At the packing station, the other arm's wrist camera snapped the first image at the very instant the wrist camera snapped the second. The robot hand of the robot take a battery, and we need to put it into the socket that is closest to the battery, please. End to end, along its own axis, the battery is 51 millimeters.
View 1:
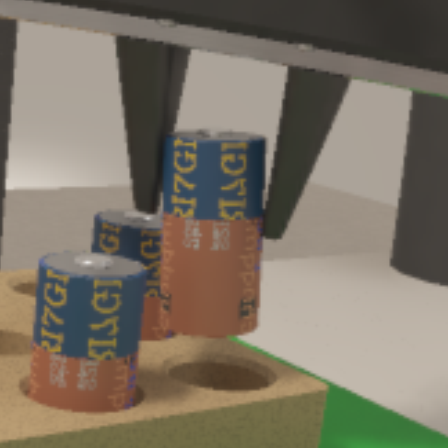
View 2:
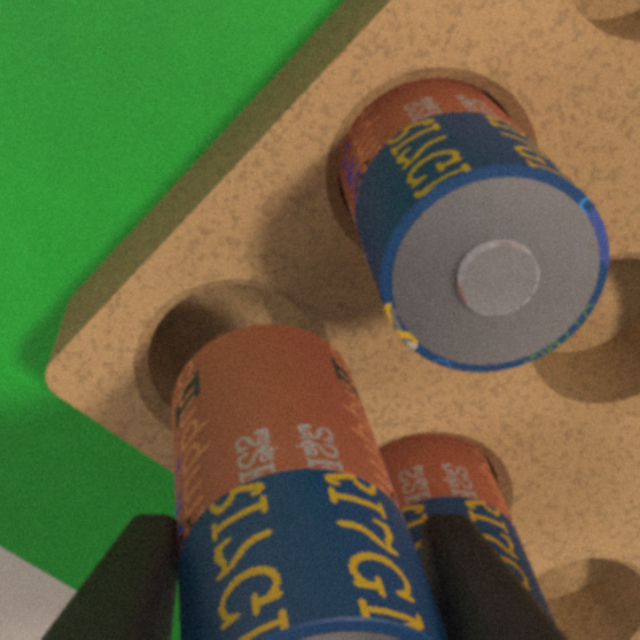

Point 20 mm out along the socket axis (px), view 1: [228, 299]
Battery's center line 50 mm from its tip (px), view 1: [215, 134]
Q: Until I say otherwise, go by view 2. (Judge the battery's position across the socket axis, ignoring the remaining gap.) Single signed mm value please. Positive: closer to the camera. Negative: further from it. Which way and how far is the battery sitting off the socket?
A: 2.5
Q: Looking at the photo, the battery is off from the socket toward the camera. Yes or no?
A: Yes
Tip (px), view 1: [208, 324]
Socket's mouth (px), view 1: [219, 371]
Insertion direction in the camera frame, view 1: [-0.08, 0.97, 0.23]
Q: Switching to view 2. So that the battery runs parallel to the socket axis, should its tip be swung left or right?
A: Right
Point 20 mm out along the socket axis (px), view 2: [236, 449]
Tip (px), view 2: [263, 401]
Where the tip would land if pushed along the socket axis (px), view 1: [202, 371]
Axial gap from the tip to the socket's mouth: 13.1 mm
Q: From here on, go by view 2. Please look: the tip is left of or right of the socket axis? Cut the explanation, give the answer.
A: Right
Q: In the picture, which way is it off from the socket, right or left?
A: right
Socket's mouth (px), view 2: [234, 367]
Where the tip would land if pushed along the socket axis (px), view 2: [260, 352]
